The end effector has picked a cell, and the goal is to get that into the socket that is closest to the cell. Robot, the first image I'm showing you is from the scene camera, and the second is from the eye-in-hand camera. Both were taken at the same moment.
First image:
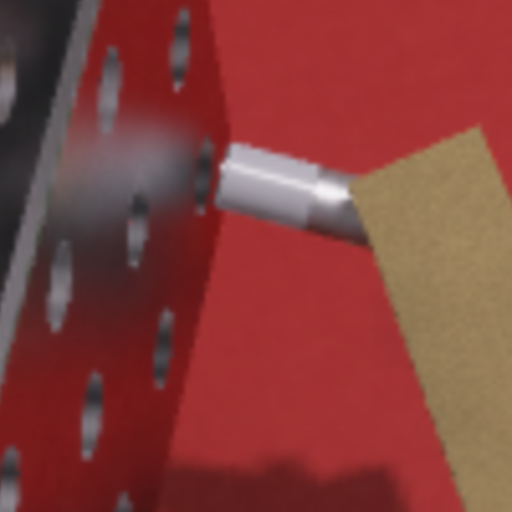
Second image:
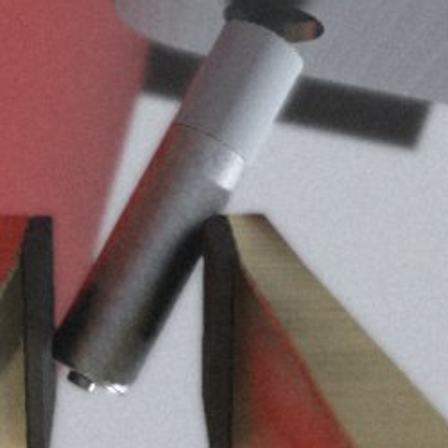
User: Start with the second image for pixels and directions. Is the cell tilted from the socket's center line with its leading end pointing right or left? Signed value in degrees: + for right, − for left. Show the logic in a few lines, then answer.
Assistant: Leading end at (263, 44)
30 mm back along its center line: (144, 266)
If it were straight, that would be at (214, 292)
The difference has a component of 73.9 px left
At about 8.89 px/mm, that's 73.9 / 8.89 = 8.3 mm
Its back end leans asin(8.3 / 30) = 16° that way, so its leading end points right
So: 16
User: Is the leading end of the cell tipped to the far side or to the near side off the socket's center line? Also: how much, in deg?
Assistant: 2° to the far side
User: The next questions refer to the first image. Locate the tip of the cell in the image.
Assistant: (221, 174)
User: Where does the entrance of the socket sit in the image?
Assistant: (203, 175)
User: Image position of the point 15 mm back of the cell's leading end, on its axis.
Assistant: (314, 199)
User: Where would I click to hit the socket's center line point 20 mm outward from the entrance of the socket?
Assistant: (331, 187)
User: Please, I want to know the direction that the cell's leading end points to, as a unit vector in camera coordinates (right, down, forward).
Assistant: [-0.96, -0.26, -0.07]
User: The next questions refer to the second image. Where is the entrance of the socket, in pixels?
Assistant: (272, 22)
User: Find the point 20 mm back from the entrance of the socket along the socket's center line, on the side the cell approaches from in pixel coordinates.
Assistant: (240, 185)
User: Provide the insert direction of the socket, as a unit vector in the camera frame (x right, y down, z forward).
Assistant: [0.21, -0.96, 0.20]
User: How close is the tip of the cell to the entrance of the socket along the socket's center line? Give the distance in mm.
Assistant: 2.5 mm
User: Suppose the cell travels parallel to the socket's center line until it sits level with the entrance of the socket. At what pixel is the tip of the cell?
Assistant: (267, 24)
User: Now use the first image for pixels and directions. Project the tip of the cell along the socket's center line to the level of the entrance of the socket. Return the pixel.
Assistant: (205, 172)
